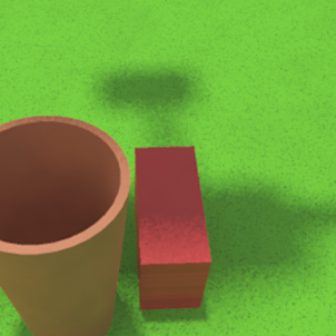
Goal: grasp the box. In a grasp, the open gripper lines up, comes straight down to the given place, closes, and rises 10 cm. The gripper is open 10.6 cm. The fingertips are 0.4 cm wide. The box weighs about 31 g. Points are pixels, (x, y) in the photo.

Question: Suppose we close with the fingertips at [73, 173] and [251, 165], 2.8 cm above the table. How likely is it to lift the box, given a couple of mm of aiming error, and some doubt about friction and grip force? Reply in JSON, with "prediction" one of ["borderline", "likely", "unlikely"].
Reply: {"prediction": "borderline"}
